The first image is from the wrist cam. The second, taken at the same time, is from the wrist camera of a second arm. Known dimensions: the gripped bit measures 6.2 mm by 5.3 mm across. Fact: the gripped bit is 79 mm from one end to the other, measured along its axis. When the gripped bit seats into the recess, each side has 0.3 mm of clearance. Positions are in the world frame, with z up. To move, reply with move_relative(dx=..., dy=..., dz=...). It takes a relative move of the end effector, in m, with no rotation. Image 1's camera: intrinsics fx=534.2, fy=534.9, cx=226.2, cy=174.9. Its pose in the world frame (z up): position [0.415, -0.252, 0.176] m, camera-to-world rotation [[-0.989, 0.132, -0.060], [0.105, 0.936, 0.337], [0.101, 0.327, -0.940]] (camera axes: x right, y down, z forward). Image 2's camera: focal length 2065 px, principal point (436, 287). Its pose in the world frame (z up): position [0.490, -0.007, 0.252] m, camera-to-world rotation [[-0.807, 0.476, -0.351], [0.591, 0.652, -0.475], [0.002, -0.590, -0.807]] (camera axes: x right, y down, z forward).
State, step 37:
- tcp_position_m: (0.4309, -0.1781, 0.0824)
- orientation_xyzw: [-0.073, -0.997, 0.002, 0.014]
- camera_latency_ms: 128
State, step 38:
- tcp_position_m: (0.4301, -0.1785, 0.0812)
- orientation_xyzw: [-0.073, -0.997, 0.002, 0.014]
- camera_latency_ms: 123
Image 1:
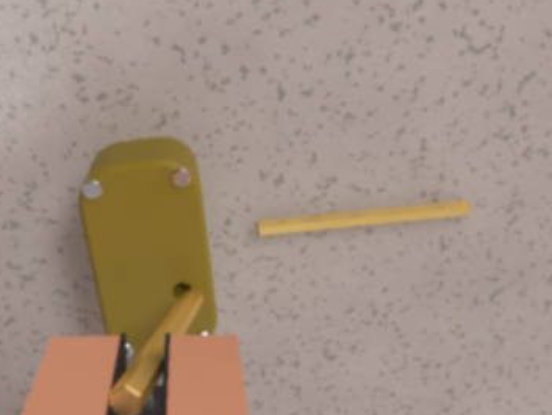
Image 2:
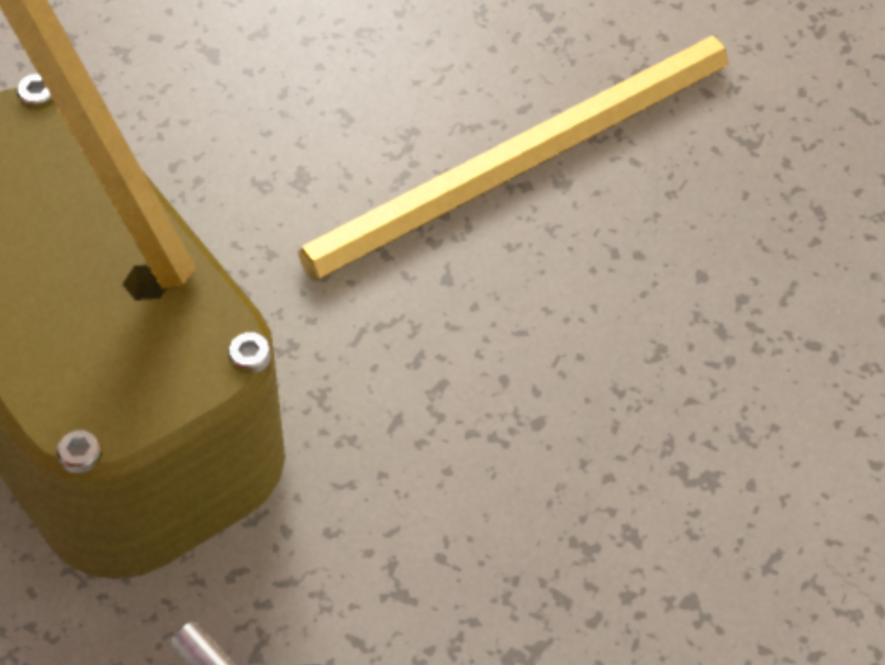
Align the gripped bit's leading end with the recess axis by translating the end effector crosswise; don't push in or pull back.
move_relative(dx=0.0036, dy=-0.0020, dz=0.0000)
